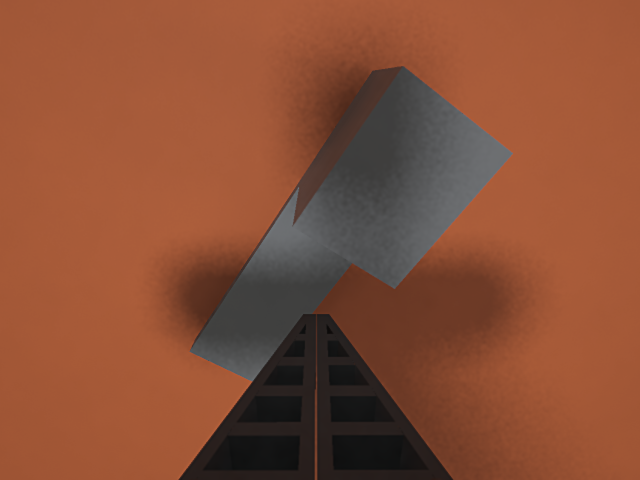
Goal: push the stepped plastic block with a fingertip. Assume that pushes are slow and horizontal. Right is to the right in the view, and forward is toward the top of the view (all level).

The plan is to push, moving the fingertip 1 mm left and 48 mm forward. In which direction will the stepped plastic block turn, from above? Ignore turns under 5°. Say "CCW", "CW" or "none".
CW

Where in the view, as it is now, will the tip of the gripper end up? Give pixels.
[309, 164]

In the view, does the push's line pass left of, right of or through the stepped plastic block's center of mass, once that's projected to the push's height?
Left of it
